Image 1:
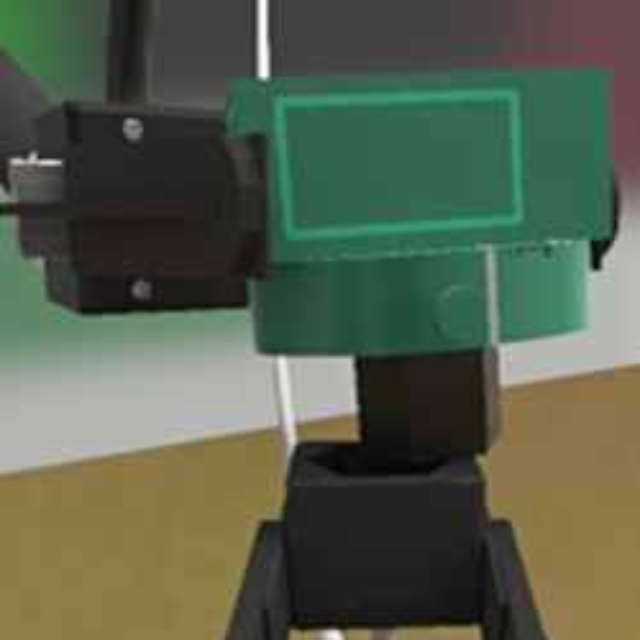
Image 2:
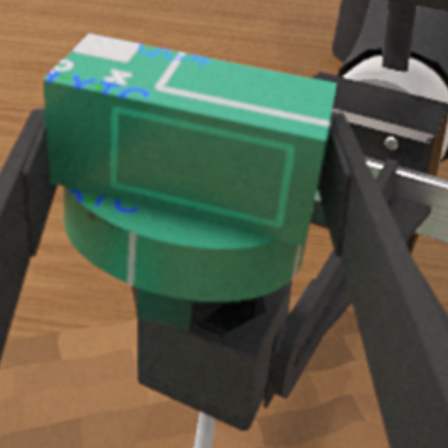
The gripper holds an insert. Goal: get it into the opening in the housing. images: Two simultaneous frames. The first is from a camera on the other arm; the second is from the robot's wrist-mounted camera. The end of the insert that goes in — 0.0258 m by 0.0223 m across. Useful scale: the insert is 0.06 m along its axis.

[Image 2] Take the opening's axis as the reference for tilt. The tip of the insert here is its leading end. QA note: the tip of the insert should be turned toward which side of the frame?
Right

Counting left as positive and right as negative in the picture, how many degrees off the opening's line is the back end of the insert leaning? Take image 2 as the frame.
-2.8°

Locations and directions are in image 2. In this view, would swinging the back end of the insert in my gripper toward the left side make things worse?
No

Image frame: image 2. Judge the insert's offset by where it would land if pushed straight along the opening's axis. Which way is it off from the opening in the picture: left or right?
Left

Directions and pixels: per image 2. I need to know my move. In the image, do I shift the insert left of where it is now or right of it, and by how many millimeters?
Right of it, 10 mm

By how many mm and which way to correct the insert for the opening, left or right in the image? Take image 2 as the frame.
10 mm right

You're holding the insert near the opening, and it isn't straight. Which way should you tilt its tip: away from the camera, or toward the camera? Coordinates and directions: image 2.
toward

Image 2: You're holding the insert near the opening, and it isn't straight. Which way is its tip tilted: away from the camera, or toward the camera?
away

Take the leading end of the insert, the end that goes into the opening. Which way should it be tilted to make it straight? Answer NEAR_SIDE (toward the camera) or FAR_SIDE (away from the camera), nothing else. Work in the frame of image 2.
NEAR_SIDE

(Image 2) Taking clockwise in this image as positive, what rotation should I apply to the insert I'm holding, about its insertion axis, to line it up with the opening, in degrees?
+10.7°

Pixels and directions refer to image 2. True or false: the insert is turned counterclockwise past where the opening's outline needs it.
True

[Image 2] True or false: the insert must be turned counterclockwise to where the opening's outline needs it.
False
